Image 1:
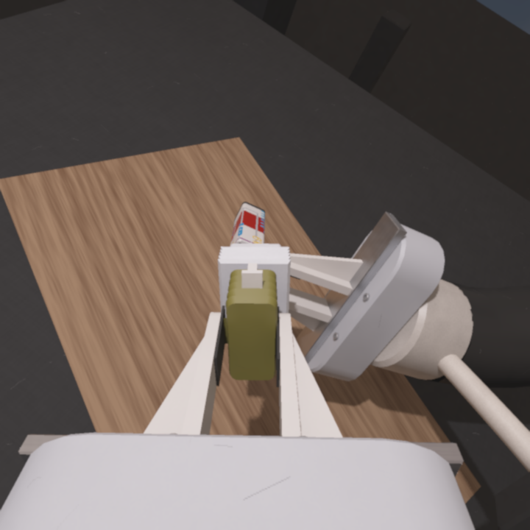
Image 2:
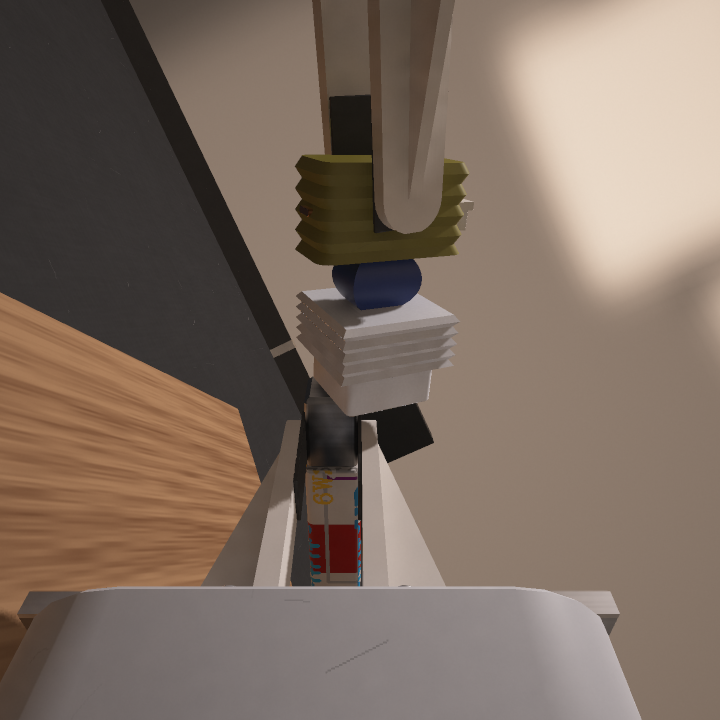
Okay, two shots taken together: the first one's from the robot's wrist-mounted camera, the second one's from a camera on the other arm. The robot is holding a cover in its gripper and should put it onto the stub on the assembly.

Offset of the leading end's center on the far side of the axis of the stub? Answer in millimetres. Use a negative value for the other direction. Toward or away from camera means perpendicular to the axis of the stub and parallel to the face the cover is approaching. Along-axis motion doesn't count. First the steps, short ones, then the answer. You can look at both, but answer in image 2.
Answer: Image 2: leading end at (369, 387), stub at (331, 386)
Image 1: leading end at (255, 266), stub at (243, 279)
Let g be the gap along the axis, d the offset away from image 2's camera, and s the offset to the right in image 2
s ≈ 11.5 mm
In image 2 it looks -0.7 mm out along the axis: 0.87 g + 0.49 d - 0.02 s = -0.7
In image 1 it looks 6.1 mm across the axis (right is positive): -0.95 d + 0.32 s = 6.1
Solving: g = 0.9 mm, d = -2.5 mm
Final answer: -2.5
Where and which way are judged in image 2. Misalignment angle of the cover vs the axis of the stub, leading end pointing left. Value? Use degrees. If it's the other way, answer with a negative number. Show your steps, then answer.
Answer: Leading end at (369, 387)
30 mm back along its center line: (375, 293)
If it were straight, that would be at (370, 293)
The difference has a component of 5.0 px right
At about 3.58 px/mm, that's 5.0 / 3.58 = 1.4 mm
Its tail end leans asin(1.4 / 30) = 3° that way, so its leading end points left
Final answer: 3
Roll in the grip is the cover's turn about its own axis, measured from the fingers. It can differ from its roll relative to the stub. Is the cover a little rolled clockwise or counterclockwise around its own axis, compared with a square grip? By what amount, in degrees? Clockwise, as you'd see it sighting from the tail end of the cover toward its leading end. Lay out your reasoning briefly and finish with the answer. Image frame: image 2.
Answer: Across its leading end, its midline runs from (328, 395) to (407, 380)
Square in the fingers, that would run from (328, 395) to (407, 380)
So it's rolled about 0°
Final answer: 0°
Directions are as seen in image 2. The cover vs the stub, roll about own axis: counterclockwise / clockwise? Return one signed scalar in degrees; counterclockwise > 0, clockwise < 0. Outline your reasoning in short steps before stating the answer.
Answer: Across its leading end, its midline runs from (328, 395) to (407, 380)
Matched to the stub, that would run from (324, 385) to (413, 389)
So it's rolled about 26° counterclockwise
Final answer: 26
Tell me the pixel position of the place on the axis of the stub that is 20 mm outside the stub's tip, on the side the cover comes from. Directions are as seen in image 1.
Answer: (240, 300)
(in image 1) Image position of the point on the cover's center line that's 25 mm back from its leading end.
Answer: (254, 290)
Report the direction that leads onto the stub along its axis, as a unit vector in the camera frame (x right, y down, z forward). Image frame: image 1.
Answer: [0.02, -0.53, 0.85]
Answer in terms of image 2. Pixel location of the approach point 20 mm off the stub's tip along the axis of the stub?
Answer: (330, 326)
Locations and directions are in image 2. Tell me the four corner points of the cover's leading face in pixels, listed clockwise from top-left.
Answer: (311, 375), (387, 362), (430, 400), (347, 418)
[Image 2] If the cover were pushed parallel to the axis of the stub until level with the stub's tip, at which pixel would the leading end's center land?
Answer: (369, 390)
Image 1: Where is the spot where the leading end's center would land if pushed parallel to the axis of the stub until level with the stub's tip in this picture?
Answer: (255, 265)
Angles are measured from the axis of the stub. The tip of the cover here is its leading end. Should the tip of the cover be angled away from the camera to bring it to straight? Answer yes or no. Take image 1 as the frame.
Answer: no
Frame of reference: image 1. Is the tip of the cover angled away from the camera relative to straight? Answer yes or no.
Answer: yes
